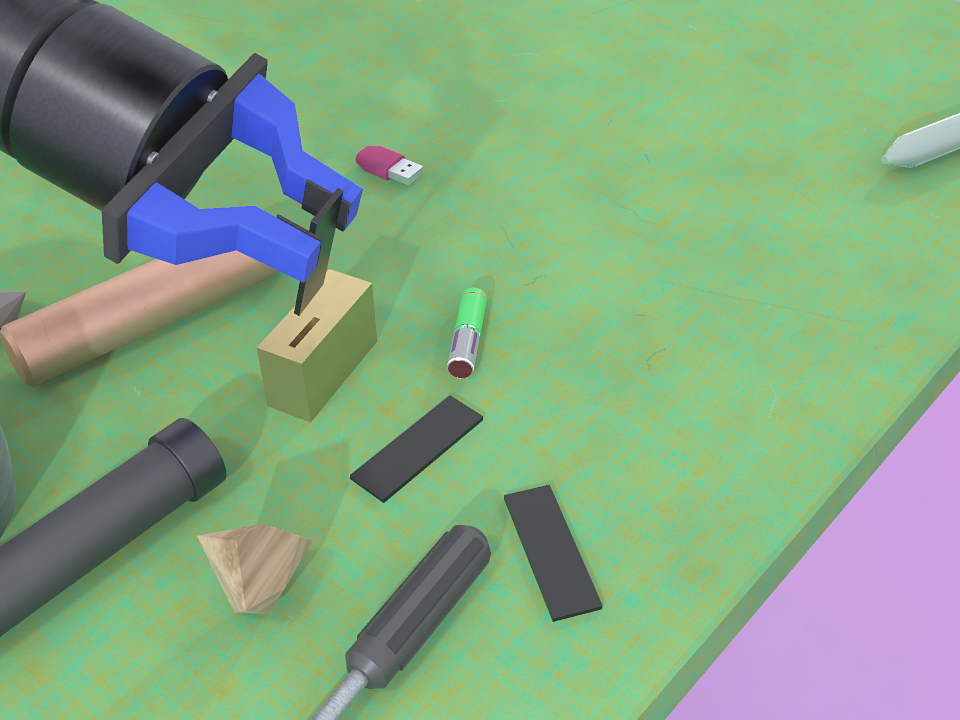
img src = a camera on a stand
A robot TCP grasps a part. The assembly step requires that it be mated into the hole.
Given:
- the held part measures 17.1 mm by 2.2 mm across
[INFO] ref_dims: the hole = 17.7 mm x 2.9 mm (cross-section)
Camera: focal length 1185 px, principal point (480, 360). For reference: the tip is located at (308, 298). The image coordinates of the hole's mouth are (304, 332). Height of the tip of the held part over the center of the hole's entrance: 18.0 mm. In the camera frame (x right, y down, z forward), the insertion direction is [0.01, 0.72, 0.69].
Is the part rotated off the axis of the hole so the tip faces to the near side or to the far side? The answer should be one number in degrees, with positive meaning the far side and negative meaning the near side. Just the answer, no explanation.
17

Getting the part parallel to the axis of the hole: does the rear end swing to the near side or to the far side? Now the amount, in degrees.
17 degrees to the far side

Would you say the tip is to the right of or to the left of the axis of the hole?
Right

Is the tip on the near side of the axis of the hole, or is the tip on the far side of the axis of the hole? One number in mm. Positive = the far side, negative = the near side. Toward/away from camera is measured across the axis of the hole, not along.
-2.6

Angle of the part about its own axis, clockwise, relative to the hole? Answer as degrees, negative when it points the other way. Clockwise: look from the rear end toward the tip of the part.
-2

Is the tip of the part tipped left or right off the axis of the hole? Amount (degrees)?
11 degrees left

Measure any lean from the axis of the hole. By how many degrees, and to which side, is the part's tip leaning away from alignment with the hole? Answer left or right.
11 degrees, left

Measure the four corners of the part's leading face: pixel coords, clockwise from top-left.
(318, 281), (323, 284), (299, 316), (293, 313)

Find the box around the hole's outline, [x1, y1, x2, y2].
[288, 316, 320, 347]

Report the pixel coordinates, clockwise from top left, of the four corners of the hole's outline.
(313, 316), (320, 319), (294, 347), (288, 345)

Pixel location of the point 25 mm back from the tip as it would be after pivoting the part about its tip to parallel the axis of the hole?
(301, 244)

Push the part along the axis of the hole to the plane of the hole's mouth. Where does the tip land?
(313, 335)

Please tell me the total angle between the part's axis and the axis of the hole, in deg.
20

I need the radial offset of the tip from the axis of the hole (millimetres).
4.2
